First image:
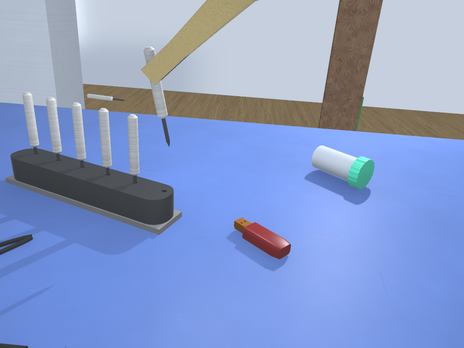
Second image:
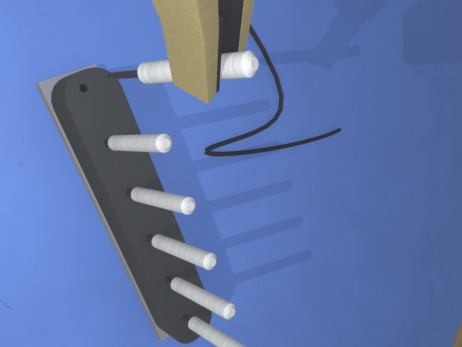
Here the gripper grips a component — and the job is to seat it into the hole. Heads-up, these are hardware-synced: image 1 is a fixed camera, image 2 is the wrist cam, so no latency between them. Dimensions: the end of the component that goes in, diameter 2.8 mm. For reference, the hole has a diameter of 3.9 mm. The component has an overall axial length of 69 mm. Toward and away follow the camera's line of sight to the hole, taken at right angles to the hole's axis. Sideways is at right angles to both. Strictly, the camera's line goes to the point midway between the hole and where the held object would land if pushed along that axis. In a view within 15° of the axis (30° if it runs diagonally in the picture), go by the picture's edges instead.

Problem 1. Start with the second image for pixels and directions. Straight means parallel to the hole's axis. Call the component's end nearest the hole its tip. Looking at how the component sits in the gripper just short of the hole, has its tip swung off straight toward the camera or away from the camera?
Its tip has swung 9° toward the camera.
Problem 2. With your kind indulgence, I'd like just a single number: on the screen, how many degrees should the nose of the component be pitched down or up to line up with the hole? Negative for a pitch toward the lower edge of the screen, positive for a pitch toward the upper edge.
-7°
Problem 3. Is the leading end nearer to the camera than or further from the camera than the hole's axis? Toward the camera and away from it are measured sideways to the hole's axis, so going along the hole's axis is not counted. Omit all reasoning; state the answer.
Nearer
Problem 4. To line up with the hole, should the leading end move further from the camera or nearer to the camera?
Further
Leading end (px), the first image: (169, 146)
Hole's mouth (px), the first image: (164, 191)
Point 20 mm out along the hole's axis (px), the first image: (164, 166)
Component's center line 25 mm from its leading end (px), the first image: (162, 113)
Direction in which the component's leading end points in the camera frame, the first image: [0.11, 0.87, 0.48]
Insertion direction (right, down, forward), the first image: [-0.07, 0.91, 0.40]
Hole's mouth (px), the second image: (83, 88)
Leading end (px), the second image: (105, 76)
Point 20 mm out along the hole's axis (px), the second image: (101, 82)
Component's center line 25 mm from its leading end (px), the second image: (148, 72)
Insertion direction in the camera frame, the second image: [-0.64, -0.06, 0.76]
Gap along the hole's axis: 34.5 mm
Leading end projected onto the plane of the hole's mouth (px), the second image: (74, 86)
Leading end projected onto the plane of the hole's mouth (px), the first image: (169, 189)
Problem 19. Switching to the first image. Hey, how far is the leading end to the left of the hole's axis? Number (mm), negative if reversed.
-3.6
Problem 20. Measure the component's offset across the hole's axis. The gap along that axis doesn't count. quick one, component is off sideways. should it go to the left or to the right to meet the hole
to the left
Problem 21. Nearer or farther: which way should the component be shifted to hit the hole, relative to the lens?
Nearer
